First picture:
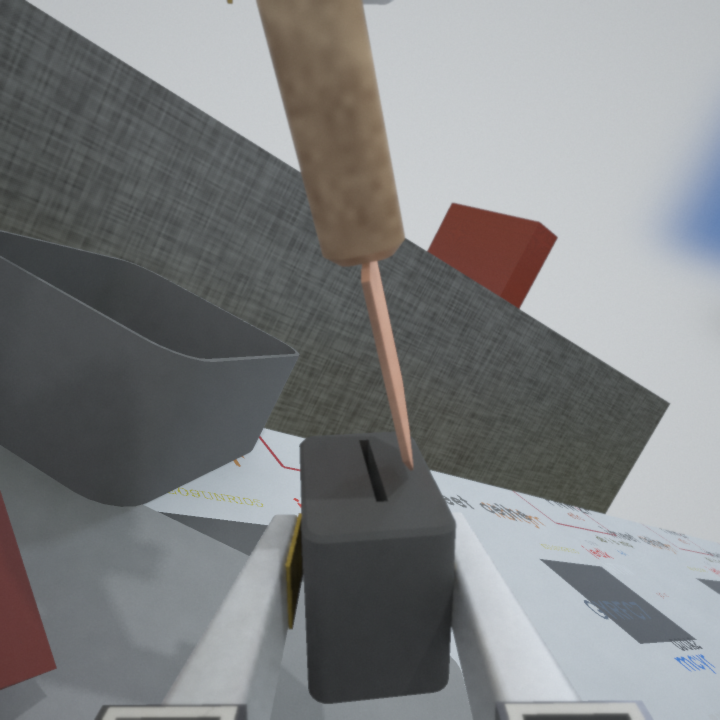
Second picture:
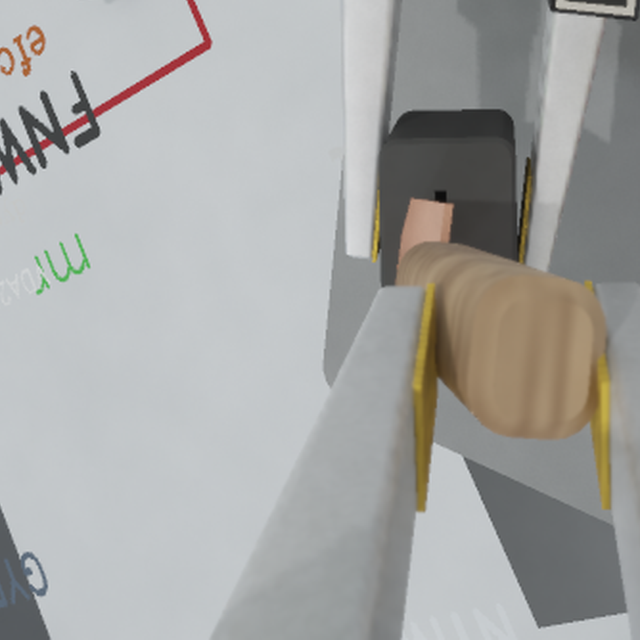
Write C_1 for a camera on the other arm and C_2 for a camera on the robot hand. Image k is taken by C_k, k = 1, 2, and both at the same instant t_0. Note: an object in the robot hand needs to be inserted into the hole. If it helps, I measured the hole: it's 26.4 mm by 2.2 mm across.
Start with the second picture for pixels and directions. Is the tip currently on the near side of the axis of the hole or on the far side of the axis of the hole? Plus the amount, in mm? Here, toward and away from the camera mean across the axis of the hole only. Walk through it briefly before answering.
The second picture: tip at (399, 268), hole at (441, 261)
The first picture: tip at (409, 449), hole at (371, 467)
Let g be the gap along the axis, d the offset away from the second picture's camera, and s the offset to the right in the second picture
s ≈ -7.3 mm
In the second picture it looks 2.7 mm out along the axis: 0.3 g + 0.95 d + 0.06 s = 2.7
In the first picture it looks 3.5 mm out along the axis: 0.89 g + 0.45 d + 0.06 s = 3.5
Solving: g = 3.3 mm, d = 2.3 mm
Answer: far side, 2.3 mm
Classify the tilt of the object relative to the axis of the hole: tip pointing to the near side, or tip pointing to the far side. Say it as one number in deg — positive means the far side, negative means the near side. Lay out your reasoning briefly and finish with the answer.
Tip at (399, 268)
50 mm back along its center line: (448, 300)
If it were straight, that would be at (363, 384)
The difference has a component of 95.4 px to the near side
At about 7.27 px/mm, that's 95.4 / 7.27 = 13.1 mm
Its tail end leans asin(13.1 / 50) = 15° that way, so its tip points to the far side
Answer: +15
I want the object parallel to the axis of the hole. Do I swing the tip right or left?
right
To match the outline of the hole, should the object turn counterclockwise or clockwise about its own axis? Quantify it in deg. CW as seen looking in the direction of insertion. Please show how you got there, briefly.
Across its tip, its midline runs from (394, 304) to (403, 233)
Matched to the hole, that would run from (400, 304) to (398, 233)
So it's rolled about 9° clockwise
Answer: counterclockwise, 9°
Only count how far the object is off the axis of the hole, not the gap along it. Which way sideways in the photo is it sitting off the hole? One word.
left
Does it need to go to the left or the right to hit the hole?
right
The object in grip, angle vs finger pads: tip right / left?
left
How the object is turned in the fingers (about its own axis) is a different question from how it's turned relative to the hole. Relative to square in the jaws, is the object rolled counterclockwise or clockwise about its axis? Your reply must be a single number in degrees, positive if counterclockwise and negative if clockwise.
-8
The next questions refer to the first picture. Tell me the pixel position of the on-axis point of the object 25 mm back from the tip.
(385, 340)
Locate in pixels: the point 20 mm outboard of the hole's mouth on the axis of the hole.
(371, 370)
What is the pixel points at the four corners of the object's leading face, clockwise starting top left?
(406, 430), (409, 429), (413, 470), (410, 470)
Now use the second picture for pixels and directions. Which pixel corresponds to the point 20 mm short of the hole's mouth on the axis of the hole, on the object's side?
(434, 298)
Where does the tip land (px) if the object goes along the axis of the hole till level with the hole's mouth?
(401, 263)
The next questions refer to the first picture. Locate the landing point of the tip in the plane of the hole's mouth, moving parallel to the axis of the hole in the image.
(409, 464)
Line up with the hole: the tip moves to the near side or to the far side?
near side
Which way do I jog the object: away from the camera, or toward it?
toward
